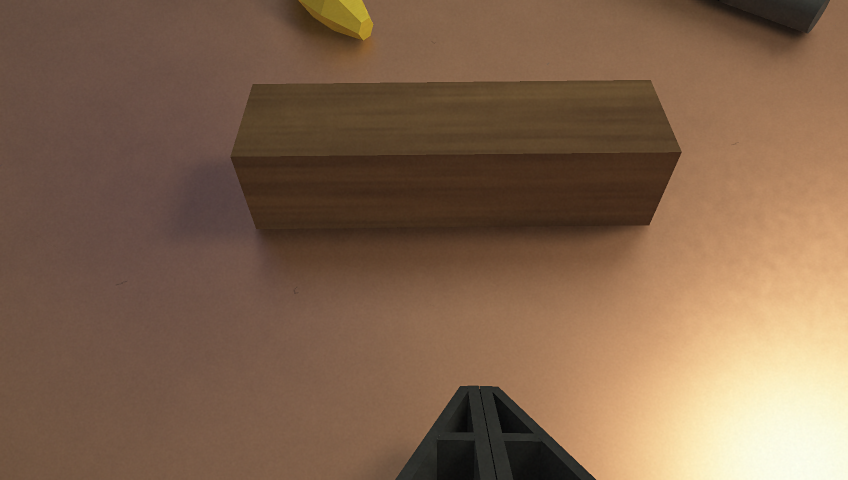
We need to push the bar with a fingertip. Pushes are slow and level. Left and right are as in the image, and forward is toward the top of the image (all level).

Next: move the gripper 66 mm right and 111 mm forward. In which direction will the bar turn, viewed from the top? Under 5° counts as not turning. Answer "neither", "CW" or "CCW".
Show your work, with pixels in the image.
The push goes from (478, 417) to (650, 104).
In the image, it goes mostly up.
The center of mass is at (451, 155).
The push's line passes right of the center of mass.
Pushing up, right of the center of mass, turns it counterclockwise.
Answer: CCW

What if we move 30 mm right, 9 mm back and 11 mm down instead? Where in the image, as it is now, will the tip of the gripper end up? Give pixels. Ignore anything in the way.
(608, 475)

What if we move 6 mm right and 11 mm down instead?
(501, 435)
